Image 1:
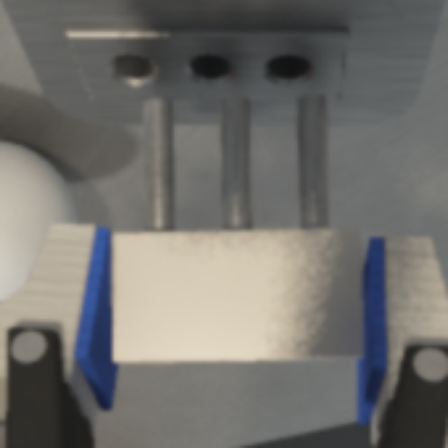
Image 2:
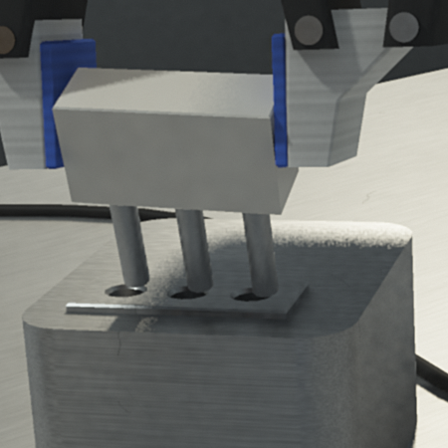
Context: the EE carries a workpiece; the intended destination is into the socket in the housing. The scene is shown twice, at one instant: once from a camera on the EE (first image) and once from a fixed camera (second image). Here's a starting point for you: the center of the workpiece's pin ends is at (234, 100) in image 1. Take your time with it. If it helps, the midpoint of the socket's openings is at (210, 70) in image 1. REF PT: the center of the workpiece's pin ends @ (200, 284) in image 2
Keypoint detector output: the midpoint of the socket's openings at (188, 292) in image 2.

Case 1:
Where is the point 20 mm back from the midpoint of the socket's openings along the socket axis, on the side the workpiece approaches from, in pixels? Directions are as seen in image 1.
(203, 186)
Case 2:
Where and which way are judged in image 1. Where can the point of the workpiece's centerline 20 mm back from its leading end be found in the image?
(237, 227)
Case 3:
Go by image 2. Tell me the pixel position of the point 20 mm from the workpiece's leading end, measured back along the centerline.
(186, 192)
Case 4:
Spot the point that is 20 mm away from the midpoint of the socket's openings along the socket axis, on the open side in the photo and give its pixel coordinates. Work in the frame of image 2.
(180, 185)
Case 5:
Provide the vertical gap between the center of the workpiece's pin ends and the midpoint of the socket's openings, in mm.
2.9
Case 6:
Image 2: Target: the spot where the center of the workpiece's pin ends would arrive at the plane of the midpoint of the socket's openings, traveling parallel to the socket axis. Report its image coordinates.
(201, 299)
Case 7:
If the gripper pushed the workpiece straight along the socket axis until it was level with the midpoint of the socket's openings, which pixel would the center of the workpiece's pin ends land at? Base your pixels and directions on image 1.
(235, 85)
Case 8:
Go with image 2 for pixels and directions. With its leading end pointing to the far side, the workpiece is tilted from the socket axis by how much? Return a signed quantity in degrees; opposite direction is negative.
+19.6
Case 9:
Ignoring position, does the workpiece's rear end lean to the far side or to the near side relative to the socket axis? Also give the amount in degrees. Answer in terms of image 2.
19.6 deg to the near side
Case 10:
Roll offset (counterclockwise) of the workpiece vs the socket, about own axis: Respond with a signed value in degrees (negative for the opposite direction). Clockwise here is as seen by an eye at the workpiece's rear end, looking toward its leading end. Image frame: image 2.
-0.5
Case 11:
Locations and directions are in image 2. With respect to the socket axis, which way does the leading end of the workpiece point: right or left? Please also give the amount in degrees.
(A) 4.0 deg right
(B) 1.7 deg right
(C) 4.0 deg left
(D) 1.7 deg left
A
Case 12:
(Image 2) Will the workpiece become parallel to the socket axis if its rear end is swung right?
Yes
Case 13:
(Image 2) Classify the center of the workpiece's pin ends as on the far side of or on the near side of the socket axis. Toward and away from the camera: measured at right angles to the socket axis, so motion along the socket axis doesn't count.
Near side
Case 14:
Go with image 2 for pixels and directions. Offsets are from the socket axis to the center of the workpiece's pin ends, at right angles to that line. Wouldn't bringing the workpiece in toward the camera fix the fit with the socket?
No
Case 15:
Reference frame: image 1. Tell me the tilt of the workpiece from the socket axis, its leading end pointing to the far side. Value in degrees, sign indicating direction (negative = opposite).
-19.6
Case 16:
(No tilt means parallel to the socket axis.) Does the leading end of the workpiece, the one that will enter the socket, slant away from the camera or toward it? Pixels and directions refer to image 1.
toward
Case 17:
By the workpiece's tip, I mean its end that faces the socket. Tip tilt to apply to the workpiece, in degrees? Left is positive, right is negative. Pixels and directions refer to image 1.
-4.0°
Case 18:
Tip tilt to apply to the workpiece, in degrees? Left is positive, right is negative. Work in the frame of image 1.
-4.0°
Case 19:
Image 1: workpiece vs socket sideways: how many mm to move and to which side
4.0 mm, left
